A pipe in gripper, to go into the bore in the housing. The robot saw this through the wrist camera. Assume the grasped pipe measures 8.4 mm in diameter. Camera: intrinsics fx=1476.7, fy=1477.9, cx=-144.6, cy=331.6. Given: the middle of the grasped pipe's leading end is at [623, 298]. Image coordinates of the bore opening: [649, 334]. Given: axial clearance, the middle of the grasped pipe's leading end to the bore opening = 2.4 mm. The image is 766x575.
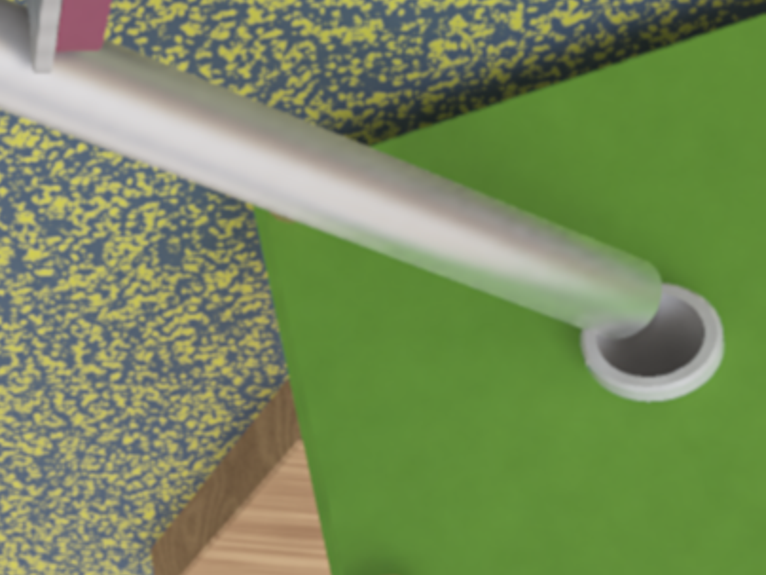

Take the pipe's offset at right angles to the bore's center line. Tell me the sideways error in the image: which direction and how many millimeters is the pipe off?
Left, 1.5 mm
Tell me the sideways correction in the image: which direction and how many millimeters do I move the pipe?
Right, 1.5 mm
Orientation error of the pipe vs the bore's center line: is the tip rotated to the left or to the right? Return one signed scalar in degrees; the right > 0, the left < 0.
32.6
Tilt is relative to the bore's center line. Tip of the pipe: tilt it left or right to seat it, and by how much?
Left by 32.6°
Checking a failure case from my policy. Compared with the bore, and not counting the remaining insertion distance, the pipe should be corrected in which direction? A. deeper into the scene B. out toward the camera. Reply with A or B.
B
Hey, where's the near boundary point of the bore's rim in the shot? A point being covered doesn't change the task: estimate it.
[659, 376]
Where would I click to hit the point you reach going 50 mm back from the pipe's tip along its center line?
[231, 144]
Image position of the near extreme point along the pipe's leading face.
[633, 334]
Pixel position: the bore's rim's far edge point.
[640, 294]
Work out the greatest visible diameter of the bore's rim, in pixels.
109 px
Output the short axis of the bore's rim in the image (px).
84 px
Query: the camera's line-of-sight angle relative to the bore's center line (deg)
29.6°
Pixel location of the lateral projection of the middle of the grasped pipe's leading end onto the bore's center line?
[646, 322]
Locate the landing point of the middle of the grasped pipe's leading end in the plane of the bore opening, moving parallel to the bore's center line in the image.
[626, 310]
